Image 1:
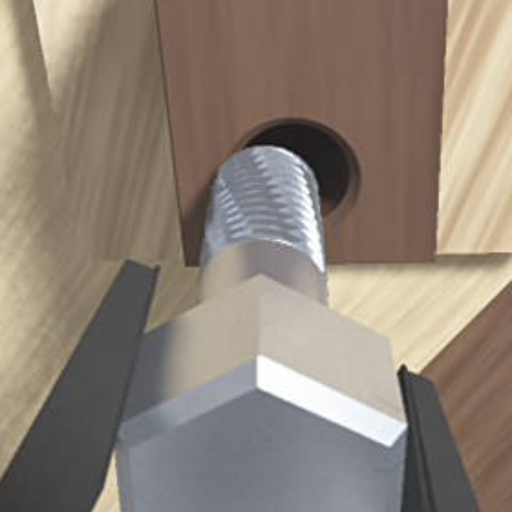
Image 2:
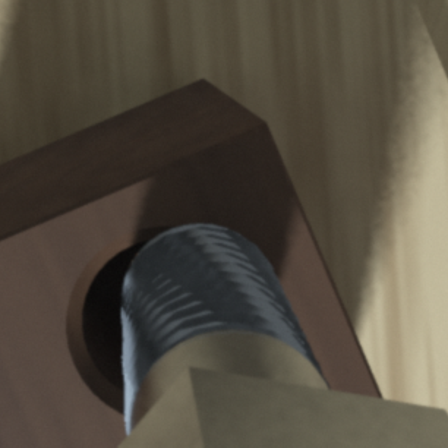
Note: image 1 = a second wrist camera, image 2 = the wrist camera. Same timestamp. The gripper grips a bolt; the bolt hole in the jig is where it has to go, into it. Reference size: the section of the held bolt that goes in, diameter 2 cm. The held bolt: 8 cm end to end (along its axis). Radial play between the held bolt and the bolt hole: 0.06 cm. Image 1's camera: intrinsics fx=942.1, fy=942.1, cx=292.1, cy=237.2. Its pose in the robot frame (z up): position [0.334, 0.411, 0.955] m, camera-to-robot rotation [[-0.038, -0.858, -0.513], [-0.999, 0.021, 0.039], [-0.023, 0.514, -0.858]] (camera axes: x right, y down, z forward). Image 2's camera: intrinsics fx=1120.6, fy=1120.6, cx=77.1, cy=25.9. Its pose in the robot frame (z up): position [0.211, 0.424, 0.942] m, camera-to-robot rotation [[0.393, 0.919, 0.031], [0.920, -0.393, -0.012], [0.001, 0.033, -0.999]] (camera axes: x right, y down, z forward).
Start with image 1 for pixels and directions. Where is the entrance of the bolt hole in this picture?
(292, 181)
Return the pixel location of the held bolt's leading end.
(264, 193)
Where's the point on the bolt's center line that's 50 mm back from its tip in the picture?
(262, 347)
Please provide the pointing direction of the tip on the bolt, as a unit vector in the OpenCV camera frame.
[-0.02, -0.46, 0.89]
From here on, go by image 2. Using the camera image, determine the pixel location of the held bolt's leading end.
(198, 296)
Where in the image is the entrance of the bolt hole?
(165, 325)
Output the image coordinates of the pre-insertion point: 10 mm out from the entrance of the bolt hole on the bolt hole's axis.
(172, 351)
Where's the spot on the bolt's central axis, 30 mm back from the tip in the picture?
(225, 401)
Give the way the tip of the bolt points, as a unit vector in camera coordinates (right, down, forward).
[0.02, -0.11, 0.99]
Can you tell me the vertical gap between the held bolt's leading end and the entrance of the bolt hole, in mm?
0.8 mm
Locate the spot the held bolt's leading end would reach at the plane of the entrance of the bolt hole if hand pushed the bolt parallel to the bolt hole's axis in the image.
(197, 294)
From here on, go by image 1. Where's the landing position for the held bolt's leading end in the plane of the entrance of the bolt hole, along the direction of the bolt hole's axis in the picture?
(264, 191)
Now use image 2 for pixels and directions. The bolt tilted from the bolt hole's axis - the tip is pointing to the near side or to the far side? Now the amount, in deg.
Near side, 4°
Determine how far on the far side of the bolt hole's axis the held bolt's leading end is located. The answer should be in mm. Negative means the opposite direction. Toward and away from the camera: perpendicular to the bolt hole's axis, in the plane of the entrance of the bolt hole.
-2.4
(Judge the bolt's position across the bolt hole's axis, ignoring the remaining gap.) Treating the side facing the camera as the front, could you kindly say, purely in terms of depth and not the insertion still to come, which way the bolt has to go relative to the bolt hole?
Toward the back
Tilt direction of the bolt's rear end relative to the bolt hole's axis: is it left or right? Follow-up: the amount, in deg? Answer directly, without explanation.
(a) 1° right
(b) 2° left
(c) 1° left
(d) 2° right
b
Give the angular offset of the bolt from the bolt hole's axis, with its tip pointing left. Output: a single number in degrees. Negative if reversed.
-2
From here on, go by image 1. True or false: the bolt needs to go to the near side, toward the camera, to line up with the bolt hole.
True
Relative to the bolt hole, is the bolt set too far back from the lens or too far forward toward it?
Too far back from the lens, 2.6 mm.
